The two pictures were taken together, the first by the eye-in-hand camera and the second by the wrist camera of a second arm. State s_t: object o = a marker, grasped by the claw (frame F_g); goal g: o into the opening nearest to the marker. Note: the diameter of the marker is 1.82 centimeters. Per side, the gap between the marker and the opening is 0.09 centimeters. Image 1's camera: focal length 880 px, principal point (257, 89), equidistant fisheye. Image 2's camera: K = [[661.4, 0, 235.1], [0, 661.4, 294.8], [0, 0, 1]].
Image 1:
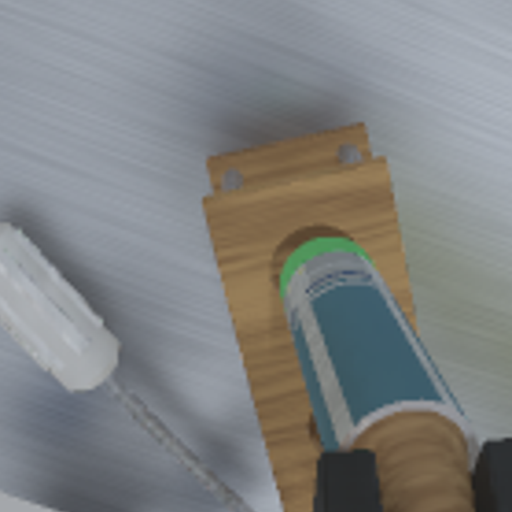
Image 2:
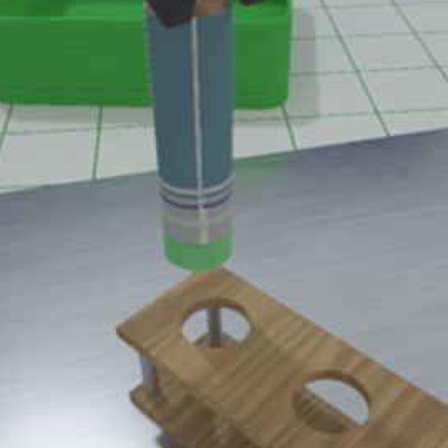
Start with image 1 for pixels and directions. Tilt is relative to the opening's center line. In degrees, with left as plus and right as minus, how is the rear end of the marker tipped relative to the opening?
-3°

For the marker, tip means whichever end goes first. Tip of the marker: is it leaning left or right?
Left.

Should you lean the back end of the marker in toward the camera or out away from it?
away

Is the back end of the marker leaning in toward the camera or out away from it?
toward

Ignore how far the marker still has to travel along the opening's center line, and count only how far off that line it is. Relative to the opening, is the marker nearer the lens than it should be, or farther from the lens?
Nearer

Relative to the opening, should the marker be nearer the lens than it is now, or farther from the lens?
Farther
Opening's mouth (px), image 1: (317, 269)
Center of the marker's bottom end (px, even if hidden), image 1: (327, 281)
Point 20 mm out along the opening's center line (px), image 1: (326, 310)
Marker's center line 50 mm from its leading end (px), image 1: (383, 412)
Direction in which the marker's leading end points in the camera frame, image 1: [-0.08, -0.15, 0.99]
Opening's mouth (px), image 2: (215, 322)
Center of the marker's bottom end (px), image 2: (198, 252)
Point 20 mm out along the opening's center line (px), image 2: (213, 269)
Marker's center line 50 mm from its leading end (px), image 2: (191, 68)
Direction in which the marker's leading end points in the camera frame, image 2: [0.00, 0.76, 0.65]
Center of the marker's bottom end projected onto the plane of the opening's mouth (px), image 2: (202, 309)
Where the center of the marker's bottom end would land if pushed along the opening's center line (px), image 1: (316, 240)
